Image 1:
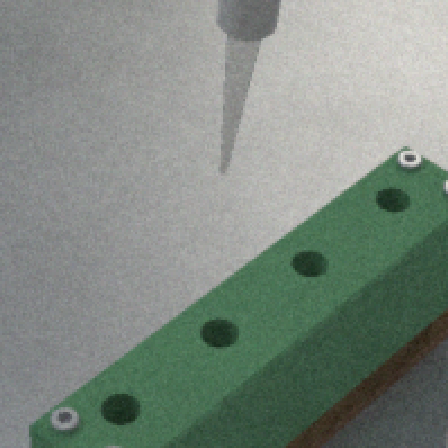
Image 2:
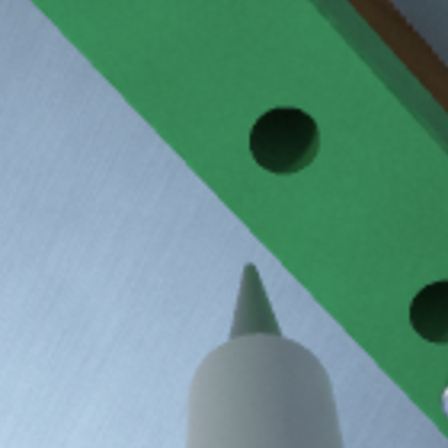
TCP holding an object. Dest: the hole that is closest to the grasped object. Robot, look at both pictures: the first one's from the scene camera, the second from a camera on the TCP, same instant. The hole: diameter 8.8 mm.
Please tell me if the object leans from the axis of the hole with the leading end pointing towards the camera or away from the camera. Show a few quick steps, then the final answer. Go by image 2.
Leading end at (250,269)
30 mm back along its center line: (258,370)
If it were straight, that would be at (267,399)
The difference has a component of 29.3 px towards the camera
At about 10.82 px/mm, that's 29.3 / 10.82 = 2.7 mm
Its back end leans asin(2.7 / 30) = 5° that way, so its leading end points away from the camera
=> away
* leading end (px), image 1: (223,172)
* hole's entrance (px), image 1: (219,333)
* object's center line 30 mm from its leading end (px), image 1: (241,54)
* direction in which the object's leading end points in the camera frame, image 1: [-0.10, 0.70, 0.71]
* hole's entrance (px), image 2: (284,140)
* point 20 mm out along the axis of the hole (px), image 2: (296,193)
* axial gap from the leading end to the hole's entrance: 43.0 mm
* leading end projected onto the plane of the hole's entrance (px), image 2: (232,143)
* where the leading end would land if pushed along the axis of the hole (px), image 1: (216,312)
